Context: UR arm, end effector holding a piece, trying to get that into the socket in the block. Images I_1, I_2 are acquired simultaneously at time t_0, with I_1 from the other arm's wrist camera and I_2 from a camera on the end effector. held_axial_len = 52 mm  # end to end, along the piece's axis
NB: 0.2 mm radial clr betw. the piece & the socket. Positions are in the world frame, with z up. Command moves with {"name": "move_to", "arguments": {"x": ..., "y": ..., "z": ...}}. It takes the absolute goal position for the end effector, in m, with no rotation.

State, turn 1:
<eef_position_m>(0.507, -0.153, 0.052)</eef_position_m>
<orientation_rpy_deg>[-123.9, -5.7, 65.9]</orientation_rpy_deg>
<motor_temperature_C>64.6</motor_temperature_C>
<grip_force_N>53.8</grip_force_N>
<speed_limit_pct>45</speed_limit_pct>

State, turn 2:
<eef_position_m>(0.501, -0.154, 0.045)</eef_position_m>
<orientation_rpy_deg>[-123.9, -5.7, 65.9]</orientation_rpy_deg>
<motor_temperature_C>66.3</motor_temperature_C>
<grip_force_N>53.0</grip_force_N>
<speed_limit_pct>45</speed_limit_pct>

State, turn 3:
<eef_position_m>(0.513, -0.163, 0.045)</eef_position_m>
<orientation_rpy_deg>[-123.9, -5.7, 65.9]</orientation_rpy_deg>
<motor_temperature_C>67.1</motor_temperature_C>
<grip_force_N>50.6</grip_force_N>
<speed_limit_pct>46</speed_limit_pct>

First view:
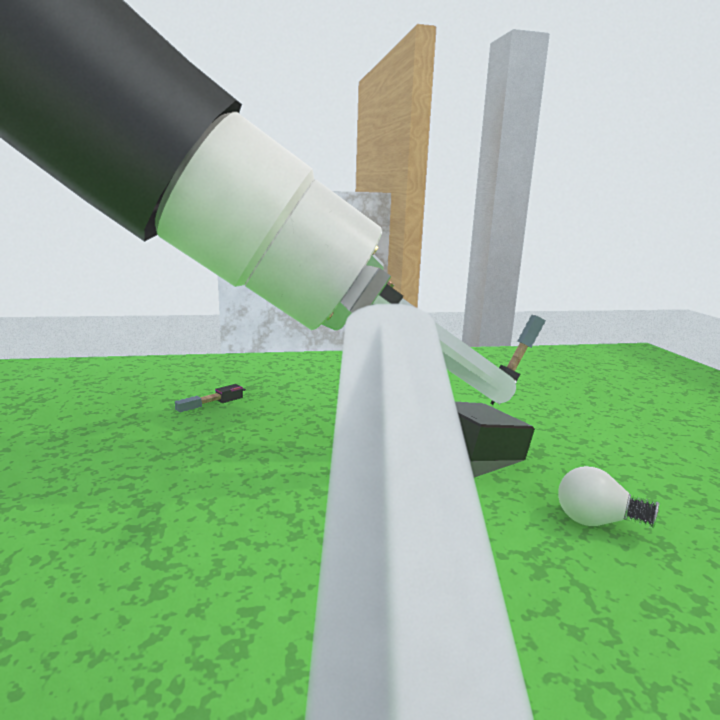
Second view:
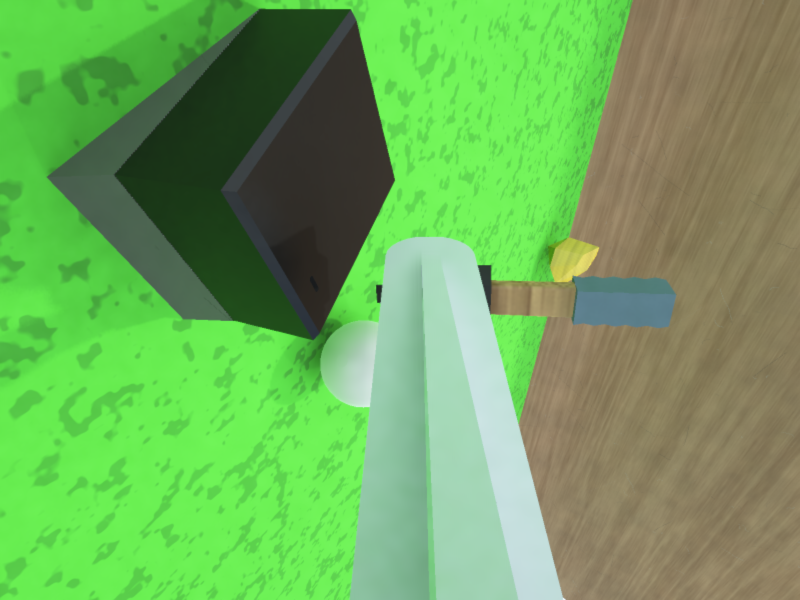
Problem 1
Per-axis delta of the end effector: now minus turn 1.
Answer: (0.006, -0.010, -0.007)

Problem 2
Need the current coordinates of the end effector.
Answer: (0.513, -0.163, 0.045)
